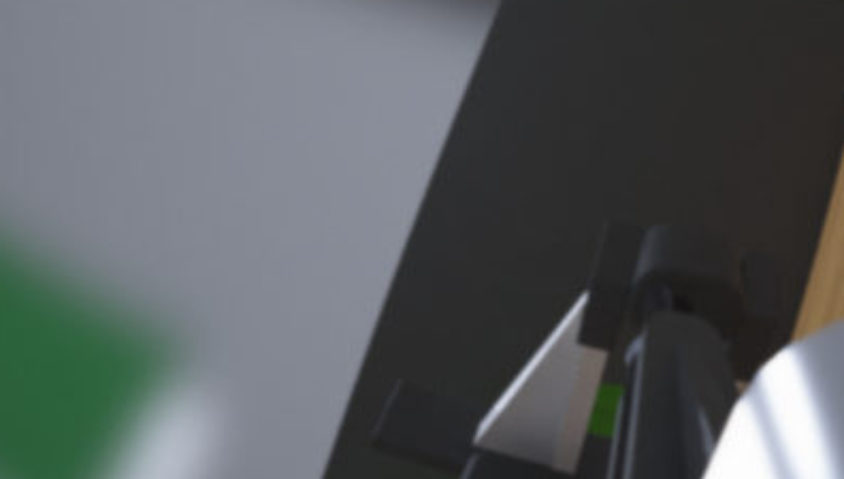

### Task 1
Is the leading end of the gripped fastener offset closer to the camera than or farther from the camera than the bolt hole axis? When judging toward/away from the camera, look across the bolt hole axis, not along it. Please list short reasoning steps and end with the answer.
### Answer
Tip at x=660, y=298, bolt hole at x=676, y=312
Gap along the axis ≈ 0.3 mm
Pushed straight in, it lands at x=660, y=297
Its miss has a component of 13.2 px closer to the camera
Scale that way ≈ 4.51 px/mm
Offset = 13.2 / 4.51 = 2.9 mm
Answer: closer
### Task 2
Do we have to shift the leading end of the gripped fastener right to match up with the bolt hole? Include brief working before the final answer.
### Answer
Tip at x=660, y=298, bolt hole at x=676, y=312
Gap along the axis ≈ 0.3 mm
Pushed straight in, it lands at x=660, y=297
Its miss has a component of 17.6 px left
Scale that way ≈ 5.18 px/mm
Offset = 17.6 / 5.18 = 3.4 mm
Answer: yes
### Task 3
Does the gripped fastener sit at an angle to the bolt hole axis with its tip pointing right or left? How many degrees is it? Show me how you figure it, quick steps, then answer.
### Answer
Tip at x=660, y=298
10 mm back along its center line: x=660, y=324
If it were straight, that would be at x=657, y=323
The difference has a component of 3.2 px right
At about 5.52 px/mm, that's 3.2 / 5.52 = 0.6 mm
Its rear end leans asin(0.6 / 10) = 3° that way, so its tip points left
Answer: left, 3°
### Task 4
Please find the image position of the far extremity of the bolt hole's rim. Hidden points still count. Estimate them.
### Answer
x=674, y=328
